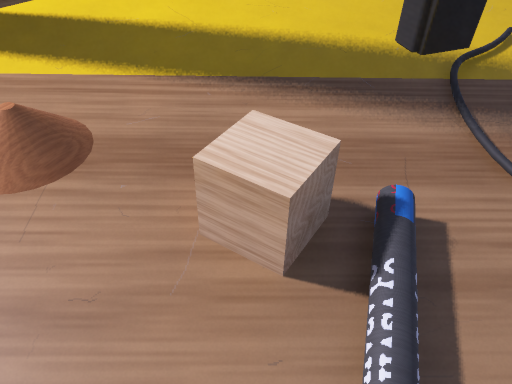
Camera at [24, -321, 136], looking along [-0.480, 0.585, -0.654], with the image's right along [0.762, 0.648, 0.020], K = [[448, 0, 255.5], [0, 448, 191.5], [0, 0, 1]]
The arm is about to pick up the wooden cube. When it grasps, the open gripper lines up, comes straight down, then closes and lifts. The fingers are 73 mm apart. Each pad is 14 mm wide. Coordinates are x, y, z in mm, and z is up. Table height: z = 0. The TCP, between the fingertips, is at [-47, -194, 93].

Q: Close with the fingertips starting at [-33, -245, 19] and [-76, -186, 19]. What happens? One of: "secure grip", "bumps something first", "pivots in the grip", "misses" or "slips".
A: secure grip
